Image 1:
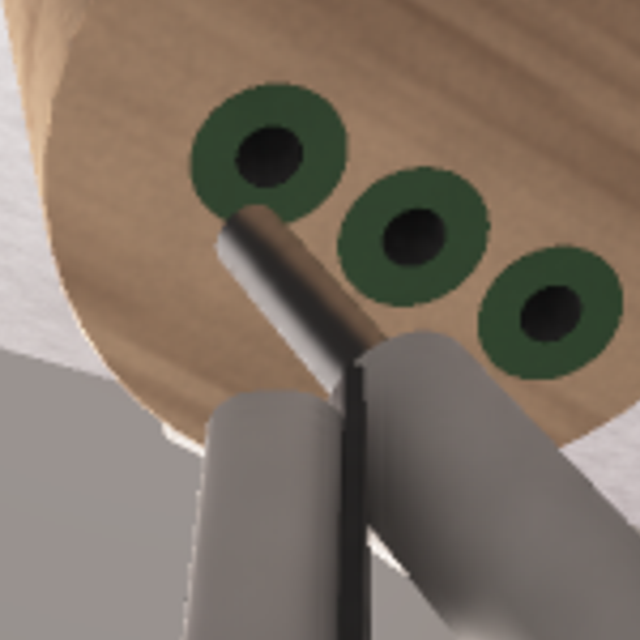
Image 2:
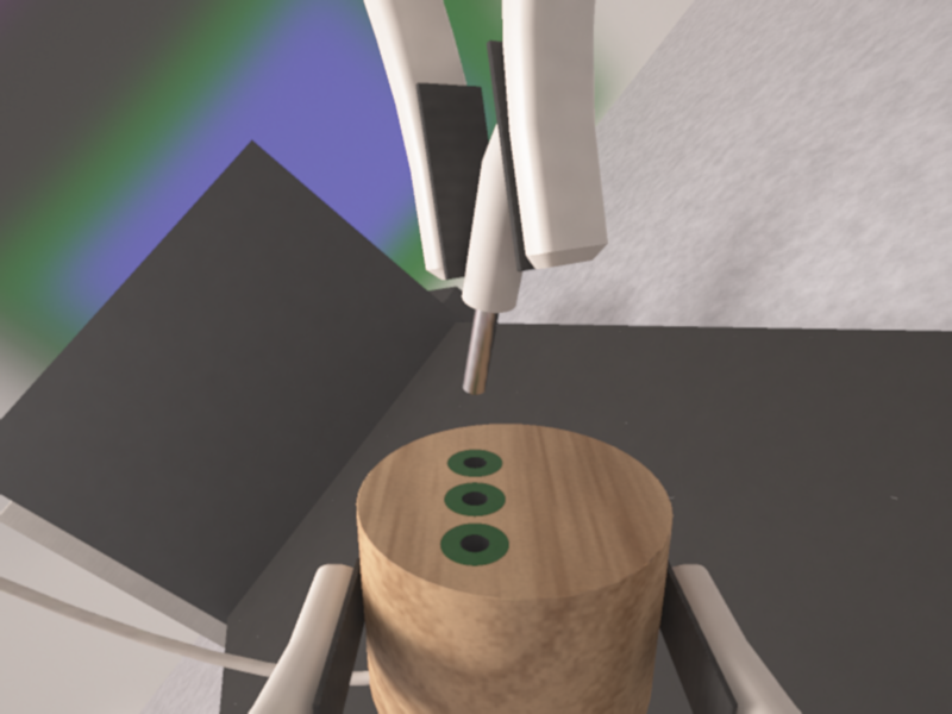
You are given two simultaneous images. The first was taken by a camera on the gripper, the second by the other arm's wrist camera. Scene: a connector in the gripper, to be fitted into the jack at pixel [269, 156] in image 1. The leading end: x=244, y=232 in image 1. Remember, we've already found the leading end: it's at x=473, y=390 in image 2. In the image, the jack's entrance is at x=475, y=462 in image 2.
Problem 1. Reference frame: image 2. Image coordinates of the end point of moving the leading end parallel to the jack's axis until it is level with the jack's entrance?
x=473, y=450
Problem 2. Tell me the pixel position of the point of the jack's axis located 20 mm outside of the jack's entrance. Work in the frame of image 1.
x=343, y=346
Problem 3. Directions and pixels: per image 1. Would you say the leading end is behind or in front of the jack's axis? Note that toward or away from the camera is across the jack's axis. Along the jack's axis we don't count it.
In front
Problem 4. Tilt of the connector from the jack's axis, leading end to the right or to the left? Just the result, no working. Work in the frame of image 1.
Left
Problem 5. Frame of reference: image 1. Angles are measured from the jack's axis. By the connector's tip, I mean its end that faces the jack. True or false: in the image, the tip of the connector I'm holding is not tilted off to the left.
False
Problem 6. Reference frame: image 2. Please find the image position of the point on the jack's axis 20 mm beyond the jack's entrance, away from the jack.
x=474, y=356
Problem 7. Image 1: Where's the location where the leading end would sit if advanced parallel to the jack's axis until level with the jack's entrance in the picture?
x=208, y=127
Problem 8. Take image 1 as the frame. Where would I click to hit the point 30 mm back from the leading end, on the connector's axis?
x=528, y=564
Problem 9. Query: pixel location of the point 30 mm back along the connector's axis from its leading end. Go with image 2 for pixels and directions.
x=501, y=229
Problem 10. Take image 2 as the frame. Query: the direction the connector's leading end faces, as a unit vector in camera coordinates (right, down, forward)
[-0.15, 0.84, 0.51]
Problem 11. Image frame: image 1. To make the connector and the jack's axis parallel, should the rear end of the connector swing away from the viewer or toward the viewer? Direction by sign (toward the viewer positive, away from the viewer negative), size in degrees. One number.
4
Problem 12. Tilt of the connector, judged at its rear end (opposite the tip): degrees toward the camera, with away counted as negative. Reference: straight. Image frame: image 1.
-4°
